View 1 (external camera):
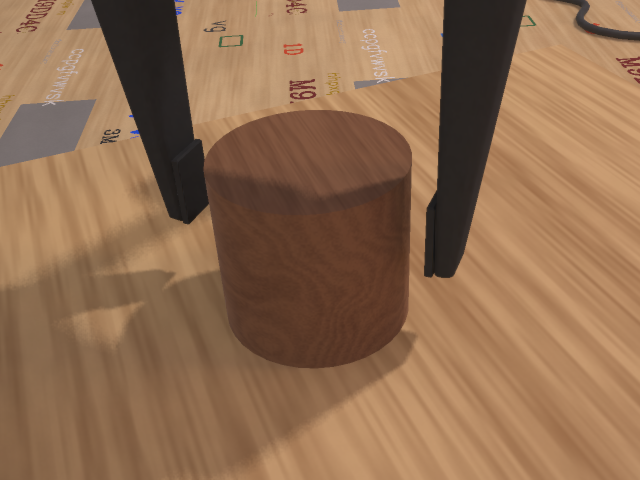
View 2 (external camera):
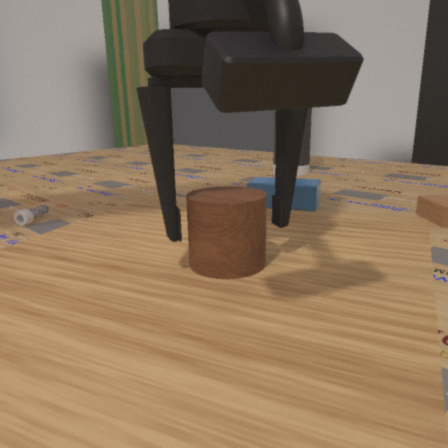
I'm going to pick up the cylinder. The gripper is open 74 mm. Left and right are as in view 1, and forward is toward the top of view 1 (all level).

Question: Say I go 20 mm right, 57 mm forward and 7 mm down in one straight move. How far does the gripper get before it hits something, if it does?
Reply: All the way
